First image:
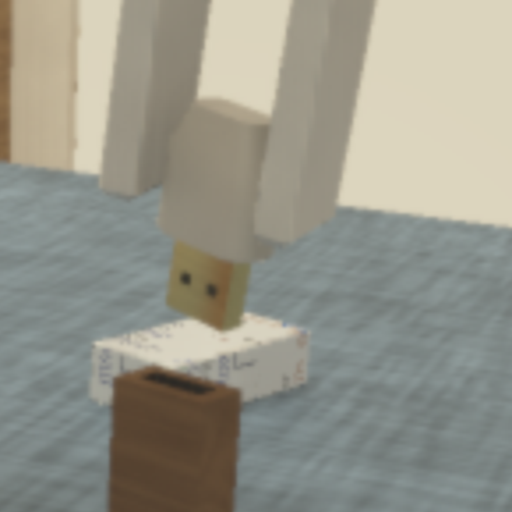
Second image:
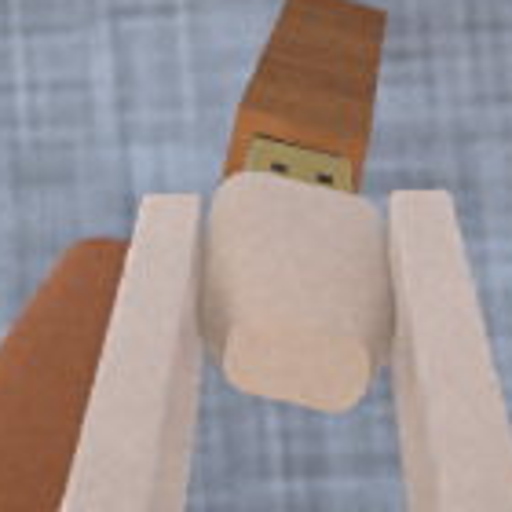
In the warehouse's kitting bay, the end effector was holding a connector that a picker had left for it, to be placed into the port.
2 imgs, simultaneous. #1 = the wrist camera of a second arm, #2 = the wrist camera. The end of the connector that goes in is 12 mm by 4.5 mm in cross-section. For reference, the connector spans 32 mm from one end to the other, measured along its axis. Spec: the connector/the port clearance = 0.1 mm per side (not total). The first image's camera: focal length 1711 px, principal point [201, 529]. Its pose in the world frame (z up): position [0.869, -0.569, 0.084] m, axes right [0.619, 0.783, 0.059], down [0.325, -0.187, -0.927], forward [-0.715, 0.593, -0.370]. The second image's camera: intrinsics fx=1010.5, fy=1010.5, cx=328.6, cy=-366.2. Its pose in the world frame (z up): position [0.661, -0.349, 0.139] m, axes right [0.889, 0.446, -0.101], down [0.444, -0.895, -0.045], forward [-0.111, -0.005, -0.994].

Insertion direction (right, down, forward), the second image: [0.10, 0.05, 0.99]

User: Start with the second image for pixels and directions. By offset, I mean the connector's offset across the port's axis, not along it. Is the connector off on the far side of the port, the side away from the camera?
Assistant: No
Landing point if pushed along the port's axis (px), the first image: [198, 378]
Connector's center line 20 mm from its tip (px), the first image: [222, 190]
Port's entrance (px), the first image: [177, 383]
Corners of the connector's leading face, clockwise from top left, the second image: [253, 134], [350, 158], [340, 195], [243, 170]
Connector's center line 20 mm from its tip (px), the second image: [296, 275]
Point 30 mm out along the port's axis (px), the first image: [188, 185]
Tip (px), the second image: [296, 164]

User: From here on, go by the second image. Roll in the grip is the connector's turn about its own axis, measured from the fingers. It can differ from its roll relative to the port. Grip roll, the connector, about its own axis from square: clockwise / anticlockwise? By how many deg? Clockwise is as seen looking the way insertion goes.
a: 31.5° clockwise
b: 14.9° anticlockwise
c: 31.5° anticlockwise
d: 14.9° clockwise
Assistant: d
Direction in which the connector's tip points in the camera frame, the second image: [-0.03, -0.02, 1.00]
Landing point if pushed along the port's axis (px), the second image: [306, 129]

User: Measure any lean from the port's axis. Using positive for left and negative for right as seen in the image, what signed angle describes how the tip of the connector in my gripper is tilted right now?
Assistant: 8.4°
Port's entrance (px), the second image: [294, 162]

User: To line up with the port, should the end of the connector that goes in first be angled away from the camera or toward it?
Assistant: away
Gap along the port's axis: 9.7 mm
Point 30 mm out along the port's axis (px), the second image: [253, 306]
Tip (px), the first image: [202, 316]
